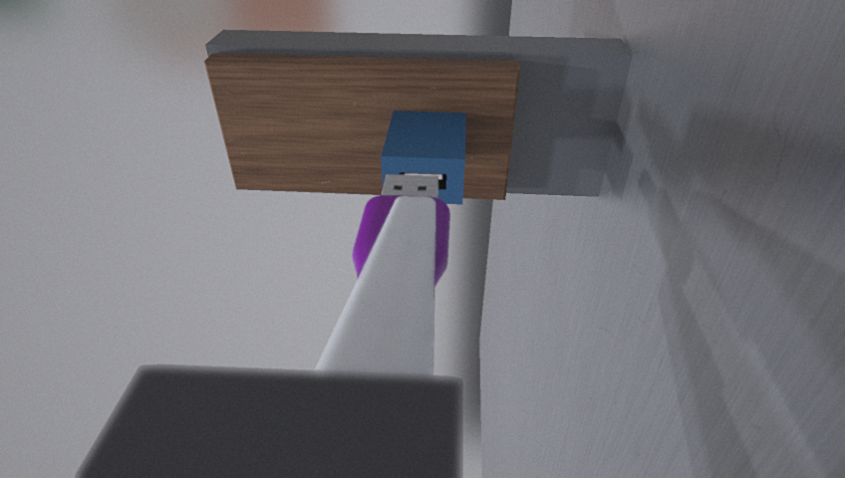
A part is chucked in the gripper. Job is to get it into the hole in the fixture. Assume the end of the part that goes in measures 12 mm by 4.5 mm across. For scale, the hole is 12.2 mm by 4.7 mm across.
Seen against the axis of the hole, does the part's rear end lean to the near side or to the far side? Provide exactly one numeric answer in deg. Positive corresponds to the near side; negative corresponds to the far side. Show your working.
Tip at (412,183)
10 mm back along its center line: (408,207)
If it were straight, that would be at (408,207)
The difference has a component of 0.0 px to the near side
At about 3.83 px/mm, that's 0.0 / 3.83 = 0.0 mm
Its rear end leans asin(0.0 / 10) = 0° that way
Answer: 0
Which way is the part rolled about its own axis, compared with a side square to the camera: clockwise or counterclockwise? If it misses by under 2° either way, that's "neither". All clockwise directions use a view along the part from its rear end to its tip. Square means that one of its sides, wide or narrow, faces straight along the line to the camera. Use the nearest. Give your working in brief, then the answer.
Across its tip, its midline runs from (386,182) to (438,183)
Square to the camera, that would run from (386,178) to (438,187)
So it's rolled about 9° counterclockwise
Answer: Counterclockwise
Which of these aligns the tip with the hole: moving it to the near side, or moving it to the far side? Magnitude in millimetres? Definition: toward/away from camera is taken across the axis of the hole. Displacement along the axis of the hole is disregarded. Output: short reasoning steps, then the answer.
Tip at (412,183), hole at (422,181)
Gap along the axis ≈ 13.3 mm
Pushed straight in, it lands at (417,154)
Its miss has a component of 25.2 px to the near side
Scale that way ≈ 3.43 px/mm
Offset = 25.2 / 3.43 = 7.3 mm
Answer: Far side, 7.3 mm
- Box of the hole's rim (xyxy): [398, 172, 446, 189]
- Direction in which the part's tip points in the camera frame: [0.07, -0.61, 0.79]
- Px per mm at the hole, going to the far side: 3.3
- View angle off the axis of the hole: 32°
